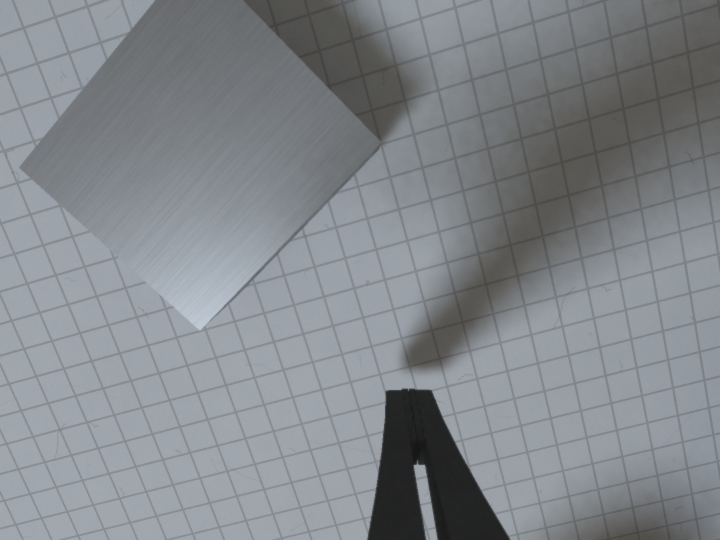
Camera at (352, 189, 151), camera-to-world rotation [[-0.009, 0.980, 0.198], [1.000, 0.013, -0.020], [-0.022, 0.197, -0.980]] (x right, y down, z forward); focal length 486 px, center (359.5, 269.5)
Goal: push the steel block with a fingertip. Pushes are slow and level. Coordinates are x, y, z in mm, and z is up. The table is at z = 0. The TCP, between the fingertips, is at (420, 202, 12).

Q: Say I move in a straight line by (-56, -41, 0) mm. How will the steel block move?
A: It slides along with almost no turn.

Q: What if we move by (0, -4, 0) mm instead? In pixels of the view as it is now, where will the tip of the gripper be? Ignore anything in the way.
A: (396, 397)

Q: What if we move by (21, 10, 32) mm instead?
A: (453, 534)

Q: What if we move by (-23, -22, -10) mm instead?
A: (338, 316)

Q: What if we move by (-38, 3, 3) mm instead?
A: (423, 277)
